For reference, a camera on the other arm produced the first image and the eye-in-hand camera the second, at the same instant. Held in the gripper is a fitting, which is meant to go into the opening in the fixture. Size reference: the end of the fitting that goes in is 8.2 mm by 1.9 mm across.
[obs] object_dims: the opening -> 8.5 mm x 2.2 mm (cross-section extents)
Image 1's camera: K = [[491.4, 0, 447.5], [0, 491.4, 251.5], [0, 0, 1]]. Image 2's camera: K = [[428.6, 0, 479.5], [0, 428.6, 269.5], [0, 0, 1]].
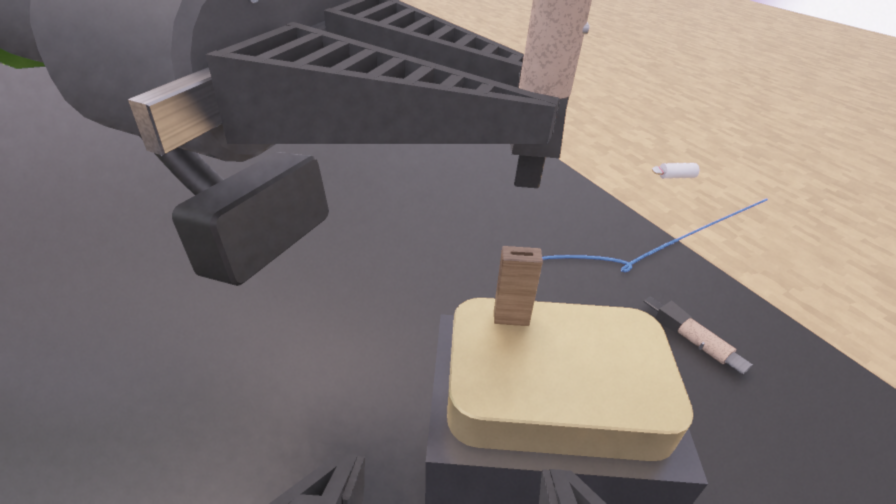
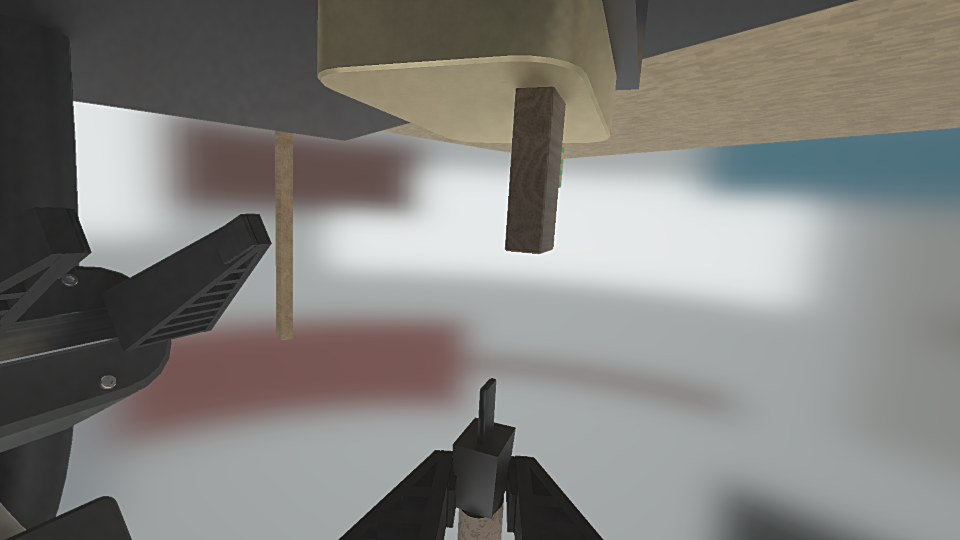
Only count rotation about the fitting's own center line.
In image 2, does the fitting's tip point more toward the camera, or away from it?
Toward
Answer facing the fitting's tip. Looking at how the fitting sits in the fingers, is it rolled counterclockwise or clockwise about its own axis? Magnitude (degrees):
Clockwise, 19°
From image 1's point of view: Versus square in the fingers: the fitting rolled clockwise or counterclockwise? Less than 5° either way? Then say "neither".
Counterclockwise
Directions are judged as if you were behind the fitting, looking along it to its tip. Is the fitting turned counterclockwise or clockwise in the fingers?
Counterclockwise
